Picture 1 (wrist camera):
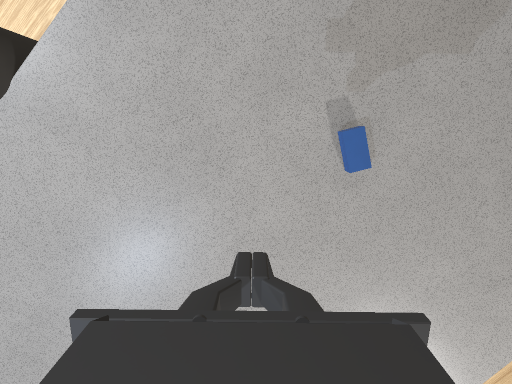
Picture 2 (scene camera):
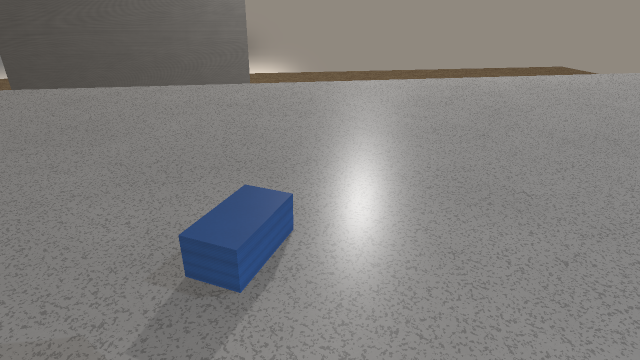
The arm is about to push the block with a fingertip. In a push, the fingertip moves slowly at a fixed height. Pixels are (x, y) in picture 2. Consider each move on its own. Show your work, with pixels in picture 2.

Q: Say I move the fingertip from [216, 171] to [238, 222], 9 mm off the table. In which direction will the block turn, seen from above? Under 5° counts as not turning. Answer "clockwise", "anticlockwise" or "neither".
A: Center of mass: [243, 232]
The line of the push goes through the center of mass.
The fingertip meets that side 46° from head-on, so it slides along it, and the force ends up left of the center of mass.
That turns it clockwise.
Answer: clockwise

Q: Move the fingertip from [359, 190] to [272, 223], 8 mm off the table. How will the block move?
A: Center of mass: [243, 232]
The line of the push goes through the center of mass.
That leaves almost no lever to turn it.
Answer: It slides along with almost no turn.
